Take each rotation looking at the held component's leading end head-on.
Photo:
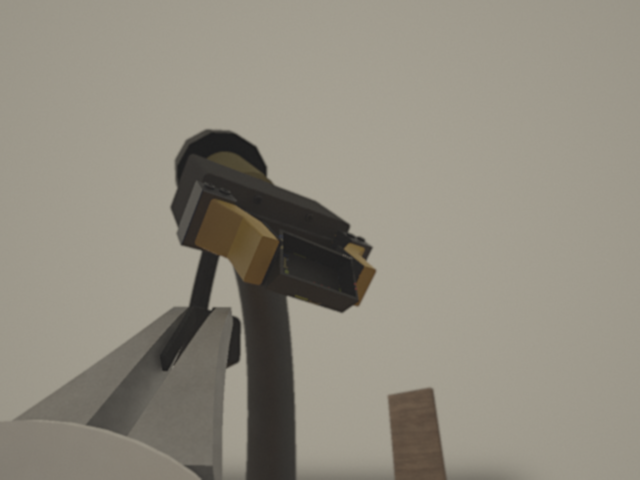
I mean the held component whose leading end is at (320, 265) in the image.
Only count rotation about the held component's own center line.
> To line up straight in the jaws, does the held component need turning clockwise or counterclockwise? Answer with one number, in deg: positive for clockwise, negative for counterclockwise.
-5.1
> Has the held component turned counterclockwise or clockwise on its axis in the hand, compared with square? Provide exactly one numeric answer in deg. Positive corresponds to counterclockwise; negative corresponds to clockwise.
-5.1
